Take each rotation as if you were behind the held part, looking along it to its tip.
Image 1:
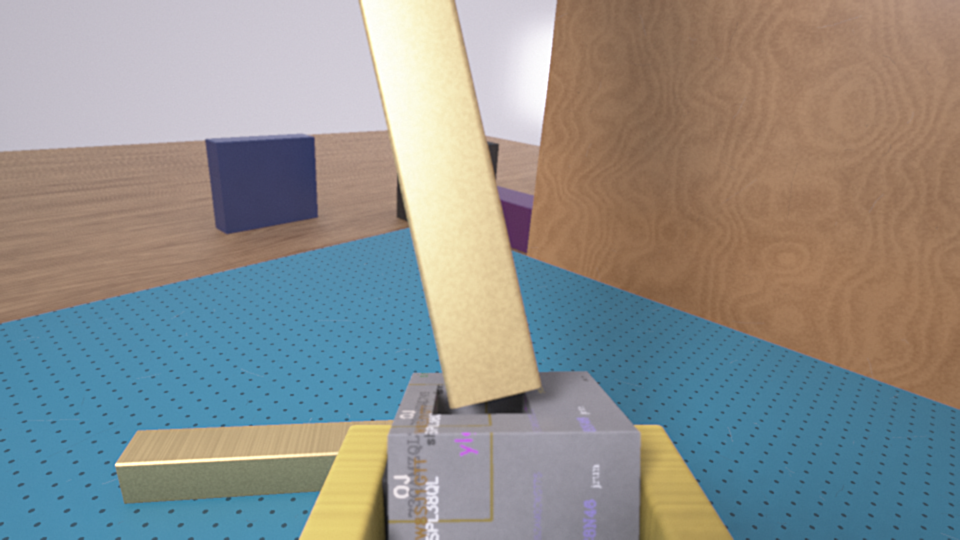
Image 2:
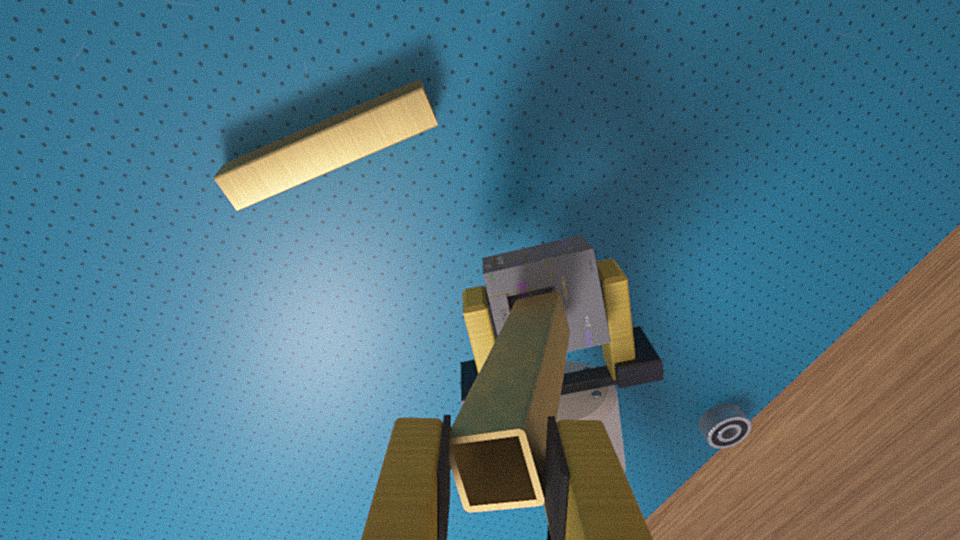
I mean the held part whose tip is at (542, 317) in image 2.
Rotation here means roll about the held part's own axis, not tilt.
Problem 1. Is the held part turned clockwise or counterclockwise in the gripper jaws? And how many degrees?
counterclockwise, 17°

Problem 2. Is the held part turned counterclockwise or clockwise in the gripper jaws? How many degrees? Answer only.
counterclockwise, 17°
